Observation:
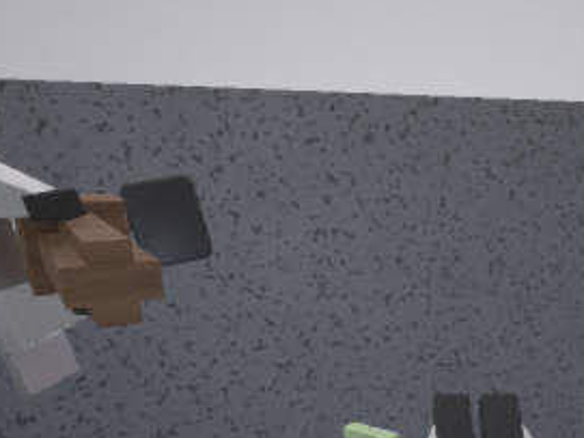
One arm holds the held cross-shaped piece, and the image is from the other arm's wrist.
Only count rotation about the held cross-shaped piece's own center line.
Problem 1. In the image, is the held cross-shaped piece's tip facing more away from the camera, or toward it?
toward
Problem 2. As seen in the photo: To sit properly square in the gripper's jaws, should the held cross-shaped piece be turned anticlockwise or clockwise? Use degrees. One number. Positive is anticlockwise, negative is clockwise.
10.5
